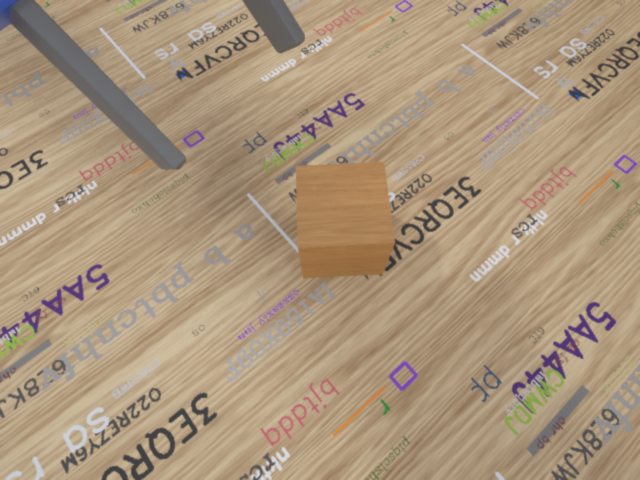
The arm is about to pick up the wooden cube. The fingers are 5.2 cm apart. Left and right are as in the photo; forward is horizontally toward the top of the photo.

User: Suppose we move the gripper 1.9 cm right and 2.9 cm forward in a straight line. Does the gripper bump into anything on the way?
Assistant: No
